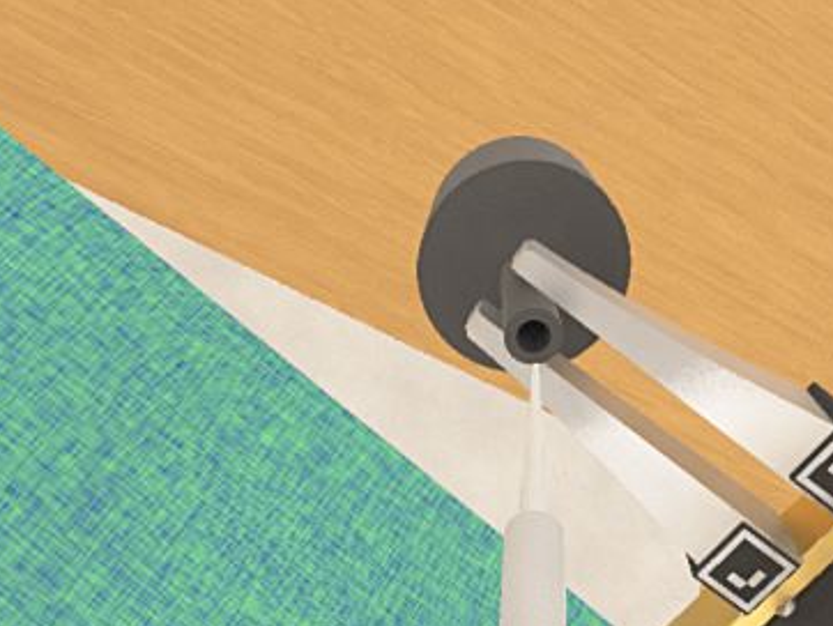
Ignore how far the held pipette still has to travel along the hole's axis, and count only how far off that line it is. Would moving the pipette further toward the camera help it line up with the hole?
Yes
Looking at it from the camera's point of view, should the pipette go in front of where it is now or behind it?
front
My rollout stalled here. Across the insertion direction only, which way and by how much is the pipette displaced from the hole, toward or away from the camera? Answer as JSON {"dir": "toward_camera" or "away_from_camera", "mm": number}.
{"dir": "away_from_camera", "mm": 4}
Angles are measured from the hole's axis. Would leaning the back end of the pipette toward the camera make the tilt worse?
No
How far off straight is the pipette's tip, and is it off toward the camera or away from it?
11.0°, toward the camera
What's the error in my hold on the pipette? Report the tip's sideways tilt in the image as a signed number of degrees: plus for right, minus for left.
4.7°
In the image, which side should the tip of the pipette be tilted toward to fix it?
Left
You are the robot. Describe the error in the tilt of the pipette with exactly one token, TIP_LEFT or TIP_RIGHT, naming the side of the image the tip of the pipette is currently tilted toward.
TIP_RIGHT
